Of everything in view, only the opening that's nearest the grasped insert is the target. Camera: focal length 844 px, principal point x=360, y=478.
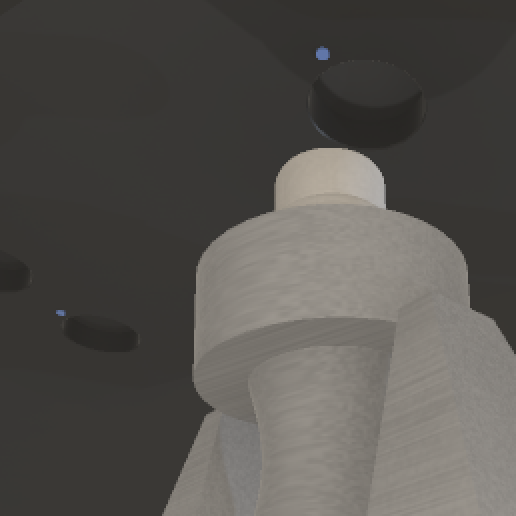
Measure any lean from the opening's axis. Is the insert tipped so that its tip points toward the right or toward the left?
Its tip points toward the left.
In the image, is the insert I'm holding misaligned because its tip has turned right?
No
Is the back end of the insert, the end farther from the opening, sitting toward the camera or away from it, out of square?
Away from it
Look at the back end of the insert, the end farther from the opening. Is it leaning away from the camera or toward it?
Away
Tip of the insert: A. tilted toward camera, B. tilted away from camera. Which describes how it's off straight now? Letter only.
A
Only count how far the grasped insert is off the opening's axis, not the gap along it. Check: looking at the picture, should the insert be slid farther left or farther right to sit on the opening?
Farther right
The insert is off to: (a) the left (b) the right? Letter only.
a
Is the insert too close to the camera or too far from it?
Too close
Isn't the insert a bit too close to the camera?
Yes
